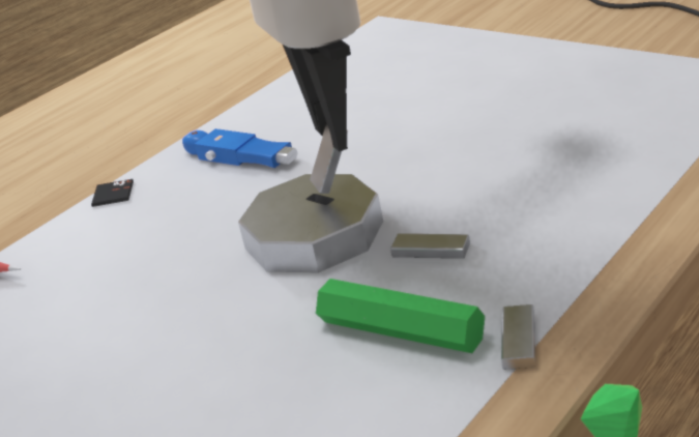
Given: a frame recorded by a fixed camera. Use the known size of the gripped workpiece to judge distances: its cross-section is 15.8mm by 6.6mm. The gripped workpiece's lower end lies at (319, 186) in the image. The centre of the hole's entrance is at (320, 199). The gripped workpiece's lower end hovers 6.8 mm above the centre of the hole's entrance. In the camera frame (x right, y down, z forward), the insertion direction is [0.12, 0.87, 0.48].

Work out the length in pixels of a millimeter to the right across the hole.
1.7
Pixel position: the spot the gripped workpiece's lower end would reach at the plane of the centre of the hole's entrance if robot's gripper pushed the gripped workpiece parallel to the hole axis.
(321, 196)
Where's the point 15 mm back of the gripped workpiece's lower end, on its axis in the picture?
(326, 164)
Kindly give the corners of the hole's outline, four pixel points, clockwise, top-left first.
(304, 199), (313, 192), (335, 198), (326, 205)
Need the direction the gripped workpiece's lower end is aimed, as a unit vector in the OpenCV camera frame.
[-0.31, 0.85, 0.41]
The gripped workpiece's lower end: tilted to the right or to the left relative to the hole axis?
left
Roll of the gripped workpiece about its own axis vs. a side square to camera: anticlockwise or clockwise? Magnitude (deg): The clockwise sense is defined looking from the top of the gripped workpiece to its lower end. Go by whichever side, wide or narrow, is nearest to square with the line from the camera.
32° anticlockwise
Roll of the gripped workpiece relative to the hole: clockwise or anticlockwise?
clockwise
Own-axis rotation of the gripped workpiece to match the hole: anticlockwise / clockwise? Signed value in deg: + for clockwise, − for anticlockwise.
-25
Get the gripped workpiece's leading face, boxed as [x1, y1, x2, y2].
[309, 179, 329, 193]
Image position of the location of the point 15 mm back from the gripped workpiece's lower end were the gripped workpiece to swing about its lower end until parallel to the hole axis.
(314, 164)
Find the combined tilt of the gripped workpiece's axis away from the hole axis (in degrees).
25
